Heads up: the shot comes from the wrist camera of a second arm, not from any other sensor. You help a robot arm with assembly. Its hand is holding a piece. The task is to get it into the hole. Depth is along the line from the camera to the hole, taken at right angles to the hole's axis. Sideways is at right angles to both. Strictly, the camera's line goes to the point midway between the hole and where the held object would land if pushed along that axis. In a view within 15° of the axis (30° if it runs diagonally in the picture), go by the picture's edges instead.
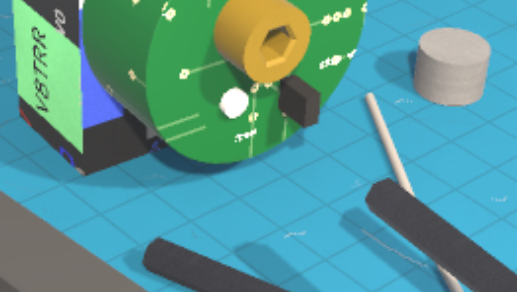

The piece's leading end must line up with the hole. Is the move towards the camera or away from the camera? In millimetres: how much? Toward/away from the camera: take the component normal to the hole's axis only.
Towards, 9.7 mm
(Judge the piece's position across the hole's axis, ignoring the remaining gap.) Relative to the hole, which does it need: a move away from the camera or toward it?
toward
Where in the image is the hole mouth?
[277, 45]
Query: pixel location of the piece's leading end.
[377, 192]
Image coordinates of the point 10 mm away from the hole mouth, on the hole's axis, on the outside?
[311, 70]
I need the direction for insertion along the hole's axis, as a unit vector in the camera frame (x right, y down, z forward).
[-0.61, -0.53, 0.58]
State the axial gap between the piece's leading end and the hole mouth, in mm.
30.6 mm
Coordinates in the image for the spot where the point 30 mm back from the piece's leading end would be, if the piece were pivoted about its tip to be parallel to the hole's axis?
[497, 285]
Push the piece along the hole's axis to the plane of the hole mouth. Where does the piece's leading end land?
[272, 110]
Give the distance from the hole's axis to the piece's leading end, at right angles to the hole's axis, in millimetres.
14.0 mm
